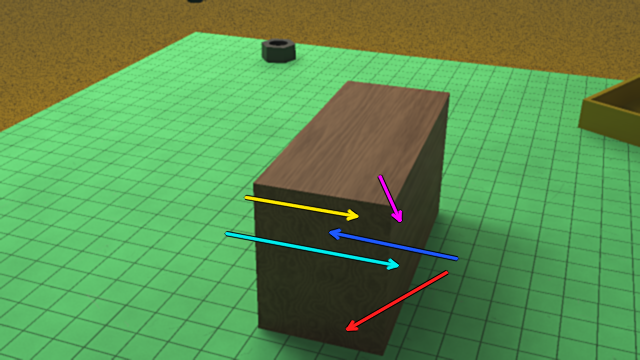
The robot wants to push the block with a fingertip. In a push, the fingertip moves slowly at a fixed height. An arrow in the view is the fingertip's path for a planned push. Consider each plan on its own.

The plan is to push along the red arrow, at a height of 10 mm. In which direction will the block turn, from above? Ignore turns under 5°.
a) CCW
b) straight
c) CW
c

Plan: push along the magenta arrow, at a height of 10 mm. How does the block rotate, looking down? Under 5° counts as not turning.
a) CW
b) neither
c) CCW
a
